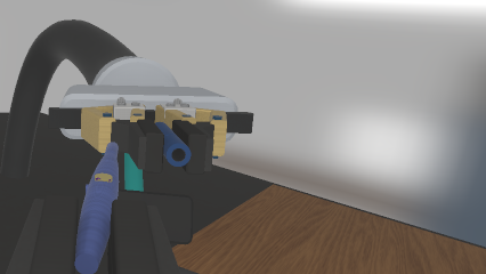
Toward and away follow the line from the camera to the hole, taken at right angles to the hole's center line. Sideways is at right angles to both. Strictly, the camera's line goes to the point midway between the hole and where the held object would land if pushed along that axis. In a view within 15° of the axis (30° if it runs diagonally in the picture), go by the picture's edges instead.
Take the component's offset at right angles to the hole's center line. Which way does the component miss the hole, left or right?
left

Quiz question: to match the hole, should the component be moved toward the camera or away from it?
Away from it

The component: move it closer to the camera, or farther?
Farther

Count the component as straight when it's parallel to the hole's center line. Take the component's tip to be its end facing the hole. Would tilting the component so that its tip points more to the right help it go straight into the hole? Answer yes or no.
no

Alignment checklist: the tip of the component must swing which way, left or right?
left
